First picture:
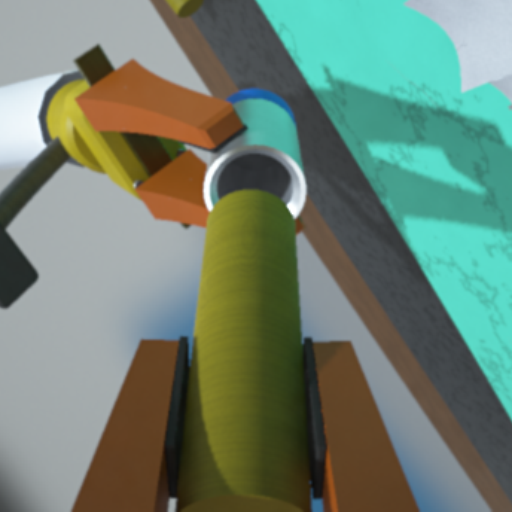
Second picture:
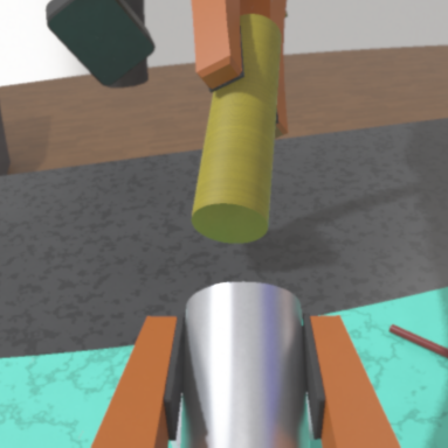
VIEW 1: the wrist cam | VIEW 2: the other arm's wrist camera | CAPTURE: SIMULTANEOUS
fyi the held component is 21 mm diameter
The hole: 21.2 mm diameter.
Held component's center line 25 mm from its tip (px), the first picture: (249, 296)
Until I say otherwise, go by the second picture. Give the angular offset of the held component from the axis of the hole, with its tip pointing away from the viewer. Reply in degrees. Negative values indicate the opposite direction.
4.4
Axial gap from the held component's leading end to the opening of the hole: 26.3 mm
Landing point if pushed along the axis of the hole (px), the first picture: (251, 180)
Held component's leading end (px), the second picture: (229, 224)
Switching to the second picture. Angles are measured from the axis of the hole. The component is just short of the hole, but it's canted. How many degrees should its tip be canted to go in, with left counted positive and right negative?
-5.3°
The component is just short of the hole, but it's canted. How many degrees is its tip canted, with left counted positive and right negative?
+5.3°
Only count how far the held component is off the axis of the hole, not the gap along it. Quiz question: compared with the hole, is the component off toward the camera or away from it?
Away from it
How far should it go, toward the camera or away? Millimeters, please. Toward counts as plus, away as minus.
+0.8 mm
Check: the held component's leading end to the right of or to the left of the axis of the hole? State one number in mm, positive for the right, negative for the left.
-3.6
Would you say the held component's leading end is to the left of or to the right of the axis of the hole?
Left
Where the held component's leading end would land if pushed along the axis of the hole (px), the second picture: (228, 311)
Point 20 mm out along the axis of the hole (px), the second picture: (243, 242)
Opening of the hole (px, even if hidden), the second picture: (243, 309)
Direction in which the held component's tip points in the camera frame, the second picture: [-0.07, 0.78, -0.62]
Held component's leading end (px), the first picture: (251, 226)
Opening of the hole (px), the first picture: (255, 191)
